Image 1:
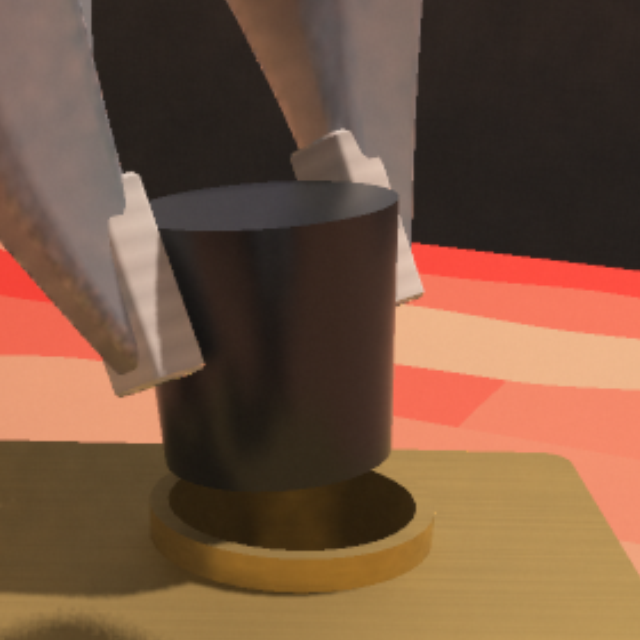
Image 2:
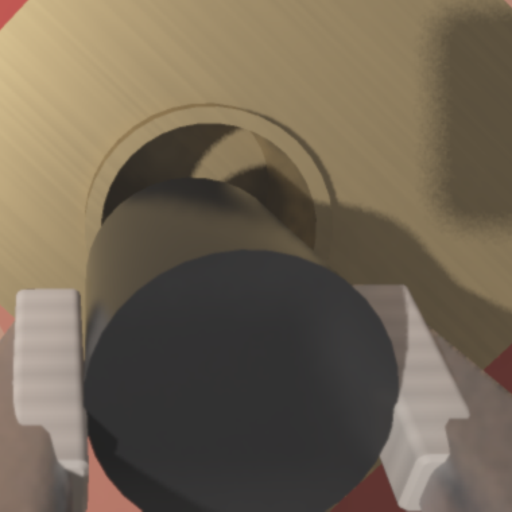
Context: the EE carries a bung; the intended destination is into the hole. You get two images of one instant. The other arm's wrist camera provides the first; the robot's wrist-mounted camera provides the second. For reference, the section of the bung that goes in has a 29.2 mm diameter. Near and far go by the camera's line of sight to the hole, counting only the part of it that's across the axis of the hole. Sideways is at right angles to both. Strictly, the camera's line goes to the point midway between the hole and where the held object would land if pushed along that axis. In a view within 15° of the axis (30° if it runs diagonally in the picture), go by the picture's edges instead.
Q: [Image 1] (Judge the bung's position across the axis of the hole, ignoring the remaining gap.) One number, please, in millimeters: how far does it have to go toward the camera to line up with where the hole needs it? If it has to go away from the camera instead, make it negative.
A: +6.0 mm
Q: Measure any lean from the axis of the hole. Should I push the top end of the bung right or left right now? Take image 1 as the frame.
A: Right
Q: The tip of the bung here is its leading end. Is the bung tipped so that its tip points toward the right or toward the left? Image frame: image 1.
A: Its tip points toward the right.
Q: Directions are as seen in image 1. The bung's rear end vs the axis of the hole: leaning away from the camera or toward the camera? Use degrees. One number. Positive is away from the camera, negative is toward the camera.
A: +1
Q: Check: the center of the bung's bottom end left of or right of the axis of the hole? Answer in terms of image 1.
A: left
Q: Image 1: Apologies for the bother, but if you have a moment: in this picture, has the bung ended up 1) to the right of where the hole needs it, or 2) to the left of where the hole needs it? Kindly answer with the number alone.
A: 2
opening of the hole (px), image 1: [292, 499]
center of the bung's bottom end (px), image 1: [278, 451]
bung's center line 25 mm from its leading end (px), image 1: [265, 245]
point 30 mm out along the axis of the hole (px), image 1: [303, 248]
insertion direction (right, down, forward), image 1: [-0.03, 0.90, 0.44]
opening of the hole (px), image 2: [208, 229]
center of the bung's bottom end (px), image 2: [188, 276]
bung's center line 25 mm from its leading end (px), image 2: [230, 374]
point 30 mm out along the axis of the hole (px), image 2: [251, 307]
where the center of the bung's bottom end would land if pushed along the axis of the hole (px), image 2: [185, 267]
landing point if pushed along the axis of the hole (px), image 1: [277, 480]
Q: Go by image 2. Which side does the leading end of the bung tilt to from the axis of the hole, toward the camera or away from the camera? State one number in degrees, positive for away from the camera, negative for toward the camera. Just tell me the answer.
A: -6
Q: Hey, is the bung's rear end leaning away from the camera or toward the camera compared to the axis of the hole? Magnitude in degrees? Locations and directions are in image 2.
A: away, 6°
